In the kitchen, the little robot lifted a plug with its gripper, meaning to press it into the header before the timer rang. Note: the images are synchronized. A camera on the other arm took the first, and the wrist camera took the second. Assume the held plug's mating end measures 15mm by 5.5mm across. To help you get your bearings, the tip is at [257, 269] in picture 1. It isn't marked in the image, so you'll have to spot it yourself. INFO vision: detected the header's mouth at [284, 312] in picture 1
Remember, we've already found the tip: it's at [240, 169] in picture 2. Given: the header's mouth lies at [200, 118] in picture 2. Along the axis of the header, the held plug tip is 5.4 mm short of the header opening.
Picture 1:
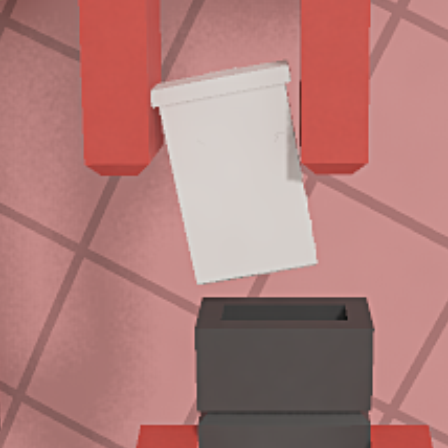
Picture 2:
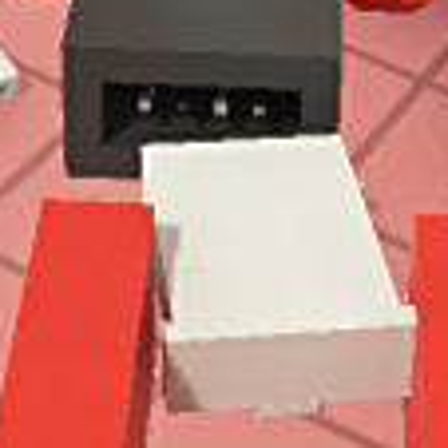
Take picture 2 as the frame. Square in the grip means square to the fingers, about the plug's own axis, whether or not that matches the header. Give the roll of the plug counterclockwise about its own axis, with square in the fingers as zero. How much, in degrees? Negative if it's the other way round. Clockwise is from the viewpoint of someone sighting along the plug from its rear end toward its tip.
0.2
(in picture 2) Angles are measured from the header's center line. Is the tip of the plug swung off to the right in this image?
No.
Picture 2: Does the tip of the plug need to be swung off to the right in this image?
Yes.
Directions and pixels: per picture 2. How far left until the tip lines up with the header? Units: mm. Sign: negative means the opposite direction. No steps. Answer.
3
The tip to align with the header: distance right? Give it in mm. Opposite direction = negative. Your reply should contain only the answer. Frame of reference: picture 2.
-3
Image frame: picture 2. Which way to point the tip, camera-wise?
Toward the camera.
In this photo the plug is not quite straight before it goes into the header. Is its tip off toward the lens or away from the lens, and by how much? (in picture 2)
Away from the lens, 3.1°
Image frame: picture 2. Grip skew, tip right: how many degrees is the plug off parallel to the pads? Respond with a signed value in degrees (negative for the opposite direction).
-10.2
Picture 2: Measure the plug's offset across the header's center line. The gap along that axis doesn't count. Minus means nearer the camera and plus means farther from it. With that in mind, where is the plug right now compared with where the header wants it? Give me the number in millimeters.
+1 mm
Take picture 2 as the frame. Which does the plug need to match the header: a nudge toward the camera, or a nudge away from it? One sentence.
It needs a nudge toward the camera.
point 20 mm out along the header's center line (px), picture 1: [284, 154]
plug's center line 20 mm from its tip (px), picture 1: [227, 113]
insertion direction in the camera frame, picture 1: [0.00, 0.94, 0.33]
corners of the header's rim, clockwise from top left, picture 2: [100, 81], [302, 89], [299, 155], [101, 147]
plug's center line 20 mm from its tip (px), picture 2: [280, 325]
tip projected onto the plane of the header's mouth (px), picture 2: [243, 131]
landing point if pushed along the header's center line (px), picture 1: [258, 309]
